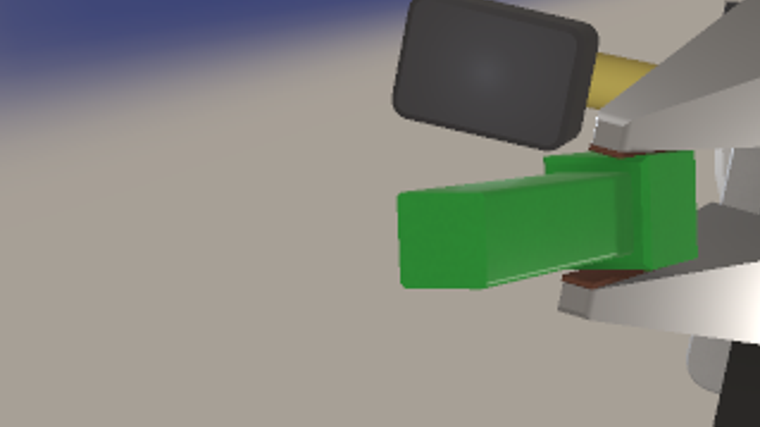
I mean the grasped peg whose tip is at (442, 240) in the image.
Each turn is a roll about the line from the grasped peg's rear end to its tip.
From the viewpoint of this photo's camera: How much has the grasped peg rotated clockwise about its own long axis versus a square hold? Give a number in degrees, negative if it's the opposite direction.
-15
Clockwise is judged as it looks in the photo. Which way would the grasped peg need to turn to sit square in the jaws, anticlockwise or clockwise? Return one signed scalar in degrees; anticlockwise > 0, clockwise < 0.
-15
